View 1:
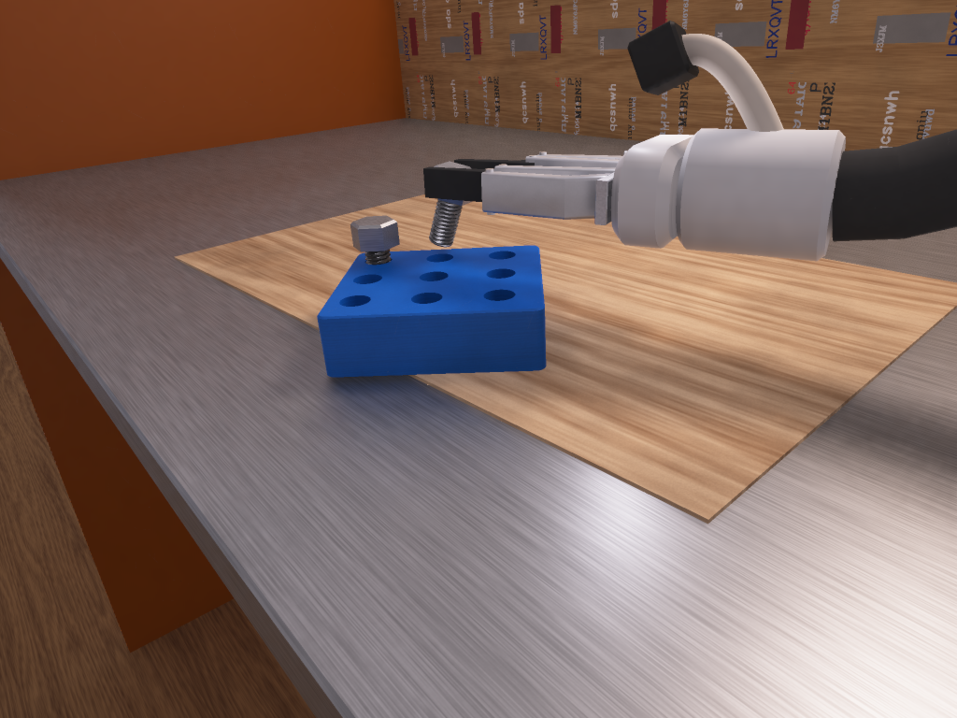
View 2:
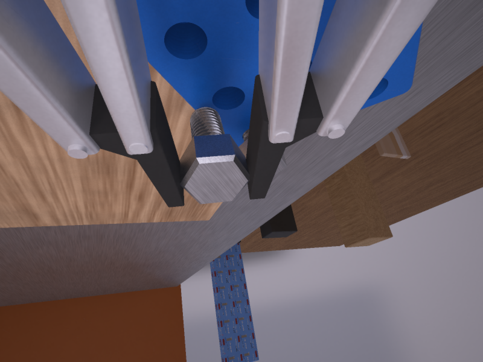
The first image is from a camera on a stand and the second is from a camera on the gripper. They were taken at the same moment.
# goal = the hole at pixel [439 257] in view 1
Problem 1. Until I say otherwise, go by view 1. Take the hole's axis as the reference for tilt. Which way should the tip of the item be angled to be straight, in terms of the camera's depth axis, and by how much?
Toward the camera, 12°

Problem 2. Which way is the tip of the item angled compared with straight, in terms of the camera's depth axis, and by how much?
Away from the camera, 12°

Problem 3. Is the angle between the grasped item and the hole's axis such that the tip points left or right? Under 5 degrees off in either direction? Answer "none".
Left

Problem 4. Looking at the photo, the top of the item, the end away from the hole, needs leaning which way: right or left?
left

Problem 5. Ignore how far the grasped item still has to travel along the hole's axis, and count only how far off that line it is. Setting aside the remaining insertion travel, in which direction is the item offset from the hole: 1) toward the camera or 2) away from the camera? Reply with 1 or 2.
2

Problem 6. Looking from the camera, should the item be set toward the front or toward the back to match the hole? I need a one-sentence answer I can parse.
It should be set toward the front.
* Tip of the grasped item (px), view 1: [440, 241]
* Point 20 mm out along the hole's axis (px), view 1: [437, 225]
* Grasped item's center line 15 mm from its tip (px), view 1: [446, 219]
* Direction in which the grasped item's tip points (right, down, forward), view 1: [-0.24, 0.78, 0.58]
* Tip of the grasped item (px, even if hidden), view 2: [205, 120]
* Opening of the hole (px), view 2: [228, 98]
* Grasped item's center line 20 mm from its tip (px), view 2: [209, 143]
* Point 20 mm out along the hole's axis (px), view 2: [234, 131]
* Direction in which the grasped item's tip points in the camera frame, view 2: [-0.18, -0.69, 0.70]
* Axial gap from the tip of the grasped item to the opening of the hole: 6.3 mm
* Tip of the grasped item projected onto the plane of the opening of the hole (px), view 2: [203, 110]
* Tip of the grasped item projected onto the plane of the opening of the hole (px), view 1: [441, 250]
